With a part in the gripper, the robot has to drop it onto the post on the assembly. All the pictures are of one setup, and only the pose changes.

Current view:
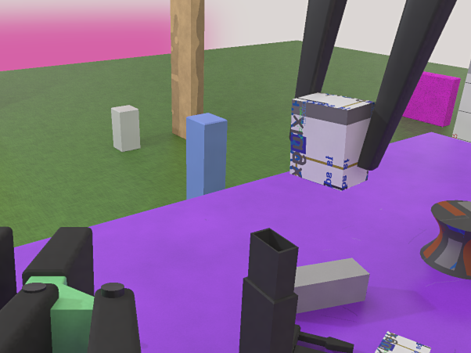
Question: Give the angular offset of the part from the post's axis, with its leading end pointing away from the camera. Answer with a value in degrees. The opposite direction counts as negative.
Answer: 0

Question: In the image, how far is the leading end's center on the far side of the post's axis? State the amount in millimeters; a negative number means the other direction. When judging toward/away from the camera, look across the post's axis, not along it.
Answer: -4.1

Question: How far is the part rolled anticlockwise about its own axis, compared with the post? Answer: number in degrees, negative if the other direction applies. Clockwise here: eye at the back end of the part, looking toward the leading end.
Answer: 8

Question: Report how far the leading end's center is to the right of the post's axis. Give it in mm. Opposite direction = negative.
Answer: 15.4

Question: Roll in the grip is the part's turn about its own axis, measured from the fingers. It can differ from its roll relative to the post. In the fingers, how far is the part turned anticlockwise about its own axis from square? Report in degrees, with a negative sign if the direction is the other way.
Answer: -1

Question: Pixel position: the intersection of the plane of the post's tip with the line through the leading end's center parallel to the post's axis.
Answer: (317, 250)

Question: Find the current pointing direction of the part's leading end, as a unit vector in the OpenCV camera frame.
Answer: [0.06, 0.90, 0.44]

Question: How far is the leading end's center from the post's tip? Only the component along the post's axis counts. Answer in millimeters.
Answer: 27.1 mm

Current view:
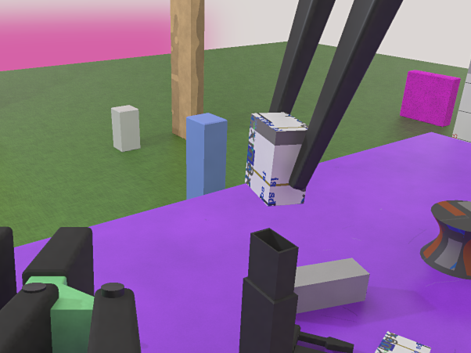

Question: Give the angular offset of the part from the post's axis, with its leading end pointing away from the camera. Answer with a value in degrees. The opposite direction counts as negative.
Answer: -1

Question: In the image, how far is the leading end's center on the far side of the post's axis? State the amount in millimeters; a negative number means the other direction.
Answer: -2.0

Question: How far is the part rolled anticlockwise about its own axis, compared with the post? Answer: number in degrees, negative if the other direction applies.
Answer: -14

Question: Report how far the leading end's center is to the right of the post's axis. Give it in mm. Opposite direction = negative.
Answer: -1.7

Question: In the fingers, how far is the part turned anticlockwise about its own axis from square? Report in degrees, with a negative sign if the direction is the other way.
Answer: 0

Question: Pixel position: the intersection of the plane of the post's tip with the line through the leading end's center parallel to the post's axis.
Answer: (269, 242)

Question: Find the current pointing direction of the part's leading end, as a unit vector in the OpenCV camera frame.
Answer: [-0.04, 0.89, 0.45]

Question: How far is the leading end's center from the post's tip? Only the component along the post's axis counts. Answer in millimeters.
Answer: 19.1 mm

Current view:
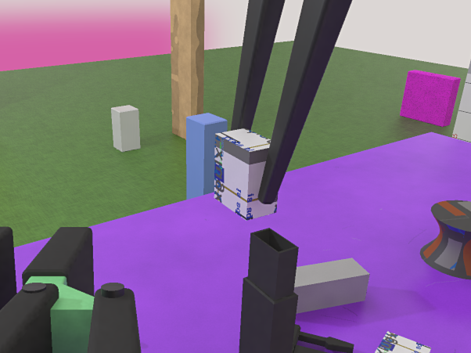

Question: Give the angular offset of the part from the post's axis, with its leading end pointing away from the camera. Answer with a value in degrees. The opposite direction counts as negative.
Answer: 1

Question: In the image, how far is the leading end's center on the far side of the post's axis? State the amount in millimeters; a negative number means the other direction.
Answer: 3.6

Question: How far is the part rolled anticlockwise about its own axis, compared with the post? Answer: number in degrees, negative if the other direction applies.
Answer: 0

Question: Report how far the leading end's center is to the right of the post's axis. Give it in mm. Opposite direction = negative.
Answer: -11.3

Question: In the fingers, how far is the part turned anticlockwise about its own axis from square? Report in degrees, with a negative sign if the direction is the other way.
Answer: 9

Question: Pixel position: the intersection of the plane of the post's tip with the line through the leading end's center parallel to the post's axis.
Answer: (242, 233)

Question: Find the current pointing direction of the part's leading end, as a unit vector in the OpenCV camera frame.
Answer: [0.01, 0.88, 0.47]

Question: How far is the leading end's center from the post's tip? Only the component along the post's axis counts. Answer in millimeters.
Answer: 11.1 mm

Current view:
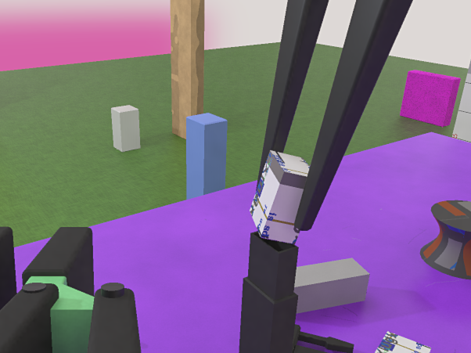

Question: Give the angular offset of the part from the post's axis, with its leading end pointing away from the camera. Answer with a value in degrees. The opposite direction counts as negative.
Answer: -4

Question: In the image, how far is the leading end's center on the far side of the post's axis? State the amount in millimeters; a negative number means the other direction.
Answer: 2.6

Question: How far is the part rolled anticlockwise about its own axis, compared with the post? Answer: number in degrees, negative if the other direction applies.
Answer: -25

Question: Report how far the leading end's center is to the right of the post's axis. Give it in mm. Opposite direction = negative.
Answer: -1.4

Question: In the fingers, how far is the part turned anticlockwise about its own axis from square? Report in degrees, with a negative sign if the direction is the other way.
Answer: -15

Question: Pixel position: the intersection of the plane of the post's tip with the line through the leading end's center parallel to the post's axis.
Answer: (270, 236)

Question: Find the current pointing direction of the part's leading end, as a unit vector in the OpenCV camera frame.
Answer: [-0.25, 0.87, 0.42]

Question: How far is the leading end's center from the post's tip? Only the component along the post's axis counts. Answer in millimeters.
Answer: 3.6 mm

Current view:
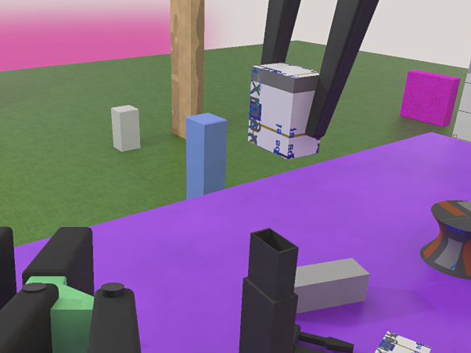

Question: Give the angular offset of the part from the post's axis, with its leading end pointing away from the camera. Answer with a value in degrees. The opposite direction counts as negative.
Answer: 0

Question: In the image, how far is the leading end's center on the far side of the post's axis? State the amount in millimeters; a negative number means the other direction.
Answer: 0.0

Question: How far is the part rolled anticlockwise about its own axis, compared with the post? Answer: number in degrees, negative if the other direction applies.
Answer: 0

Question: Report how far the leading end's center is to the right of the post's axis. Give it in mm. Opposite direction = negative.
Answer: 0.0

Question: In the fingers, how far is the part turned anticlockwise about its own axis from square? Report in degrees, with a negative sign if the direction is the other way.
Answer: 0

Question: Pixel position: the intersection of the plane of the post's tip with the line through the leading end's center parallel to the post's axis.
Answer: (274, 239)

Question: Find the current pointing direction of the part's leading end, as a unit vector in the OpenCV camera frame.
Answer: [0.00, 0.89, 0.46]

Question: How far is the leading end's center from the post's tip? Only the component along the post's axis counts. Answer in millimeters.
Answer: 34.6 mm

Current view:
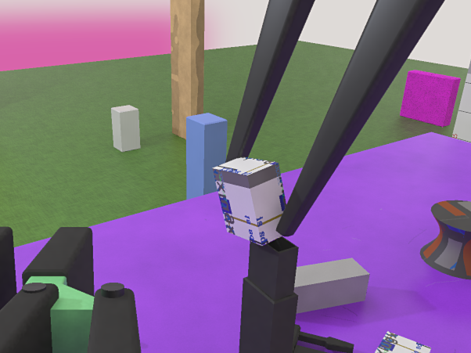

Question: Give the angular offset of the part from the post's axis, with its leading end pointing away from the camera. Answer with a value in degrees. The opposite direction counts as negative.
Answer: -4

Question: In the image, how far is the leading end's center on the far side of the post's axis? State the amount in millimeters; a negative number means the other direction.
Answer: -3.6

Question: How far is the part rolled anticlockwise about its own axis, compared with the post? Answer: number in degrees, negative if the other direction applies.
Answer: 1

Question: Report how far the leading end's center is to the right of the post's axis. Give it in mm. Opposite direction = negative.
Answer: -5.7

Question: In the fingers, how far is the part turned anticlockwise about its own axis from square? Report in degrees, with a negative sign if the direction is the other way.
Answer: -1

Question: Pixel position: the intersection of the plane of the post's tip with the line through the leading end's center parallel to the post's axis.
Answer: (257, 243)

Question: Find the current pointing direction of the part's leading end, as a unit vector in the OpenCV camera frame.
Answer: [0.23, 0.91, 0.35]

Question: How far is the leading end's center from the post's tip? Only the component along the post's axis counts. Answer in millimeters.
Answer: 4.5 mm
